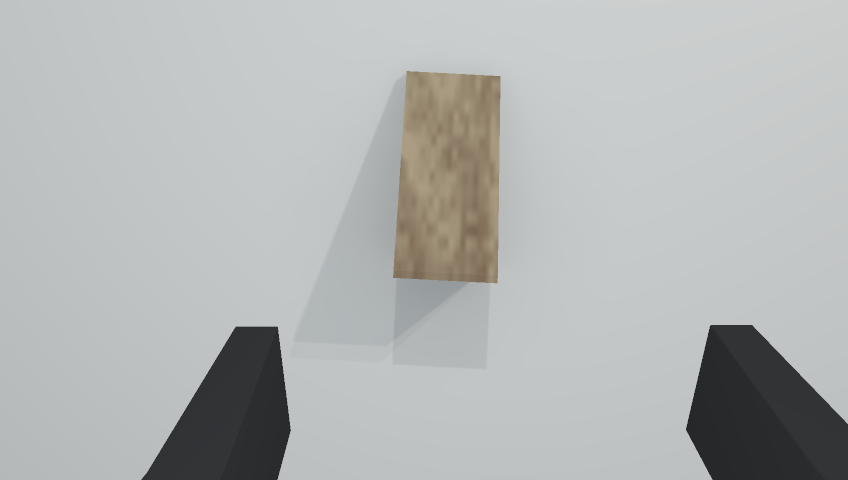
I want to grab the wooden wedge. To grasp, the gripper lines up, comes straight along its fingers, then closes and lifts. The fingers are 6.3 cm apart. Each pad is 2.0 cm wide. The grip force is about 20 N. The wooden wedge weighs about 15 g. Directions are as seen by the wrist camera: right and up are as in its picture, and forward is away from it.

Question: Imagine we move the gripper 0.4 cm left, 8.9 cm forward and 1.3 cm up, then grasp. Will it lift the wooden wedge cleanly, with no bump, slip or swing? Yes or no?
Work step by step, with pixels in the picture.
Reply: Open fingertips: [339, 268] and [553, 268]
Their height above the table: 0.9 cm
Way in: clear.
The fingers overlap it by 1.8 cm from their tips.
Width at the pads: 2.7 cm
Once gripped, the pads press on it head-on.
Weight: about 15 g
Center of mass: [447, 198]
The pads can hold that.
Answer: Yes
